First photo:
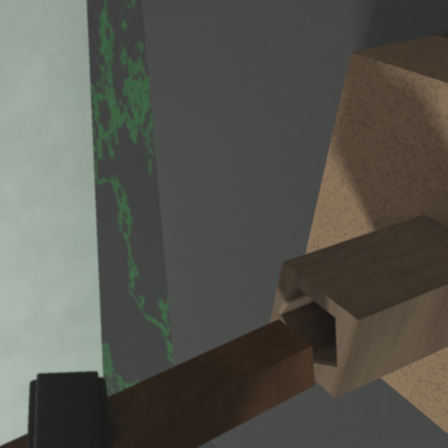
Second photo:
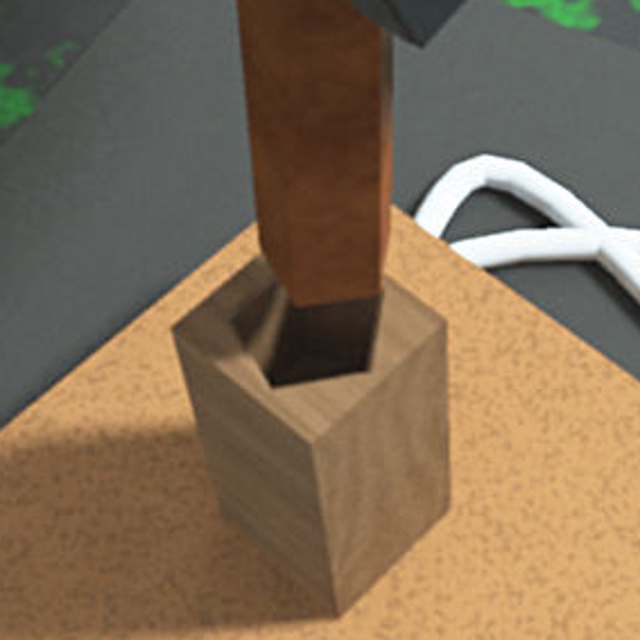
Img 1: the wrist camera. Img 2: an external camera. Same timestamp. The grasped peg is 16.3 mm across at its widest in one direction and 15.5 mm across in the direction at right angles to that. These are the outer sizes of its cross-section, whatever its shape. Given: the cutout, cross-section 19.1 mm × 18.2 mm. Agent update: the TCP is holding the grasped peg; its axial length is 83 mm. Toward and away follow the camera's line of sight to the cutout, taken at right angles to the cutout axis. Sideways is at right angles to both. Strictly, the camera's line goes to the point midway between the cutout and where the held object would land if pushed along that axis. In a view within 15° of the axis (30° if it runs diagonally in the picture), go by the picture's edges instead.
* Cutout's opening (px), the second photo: (308, 323)
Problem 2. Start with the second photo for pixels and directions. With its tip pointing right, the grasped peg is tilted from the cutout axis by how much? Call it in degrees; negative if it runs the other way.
-2.9
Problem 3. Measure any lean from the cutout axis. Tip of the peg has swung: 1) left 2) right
1
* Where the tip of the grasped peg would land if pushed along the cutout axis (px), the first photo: (321, 340)
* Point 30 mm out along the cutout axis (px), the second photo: (285, 169)
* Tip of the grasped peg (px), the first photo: (290, 353)
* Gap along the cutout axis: 9.7 mm
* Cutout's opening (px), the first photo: (307, 328)
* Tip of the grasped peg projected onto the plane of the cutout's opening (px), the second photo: (334, 301)
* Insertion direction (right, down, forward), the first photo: [0.91, -0.24, 0.34]
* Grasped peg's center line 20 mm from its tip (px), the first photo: (222, 386)
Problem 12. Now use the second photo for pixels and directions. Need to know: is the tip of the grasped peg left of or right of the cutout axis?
Right
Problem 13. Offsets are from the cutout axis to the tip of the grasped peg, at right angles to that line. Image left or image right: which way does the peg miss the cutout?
Image right
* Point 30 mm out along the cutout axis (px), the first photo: (206, 368)
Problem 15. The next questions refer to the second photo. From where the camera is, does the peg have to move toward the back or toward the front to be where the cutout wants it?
front
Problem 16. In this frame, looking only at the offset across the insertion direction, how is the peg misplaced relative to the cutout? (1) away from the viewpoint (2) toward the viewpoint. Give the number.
1
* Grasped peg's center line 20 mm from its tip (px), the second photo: (324, 143)
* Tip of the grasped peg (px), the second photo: (328, 255)
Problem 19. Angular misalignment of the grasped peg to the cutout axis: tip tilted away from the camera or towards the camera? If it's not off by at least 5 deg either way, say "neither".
neither
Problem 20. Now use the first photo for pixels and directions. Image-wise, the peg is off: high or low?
Low
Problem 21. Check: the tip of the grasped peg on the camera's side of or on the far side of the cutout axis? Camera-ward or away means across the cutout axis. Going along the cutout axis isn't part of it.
Camera's side
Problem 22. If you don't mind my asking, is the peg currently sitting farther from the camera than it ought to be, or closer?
closer
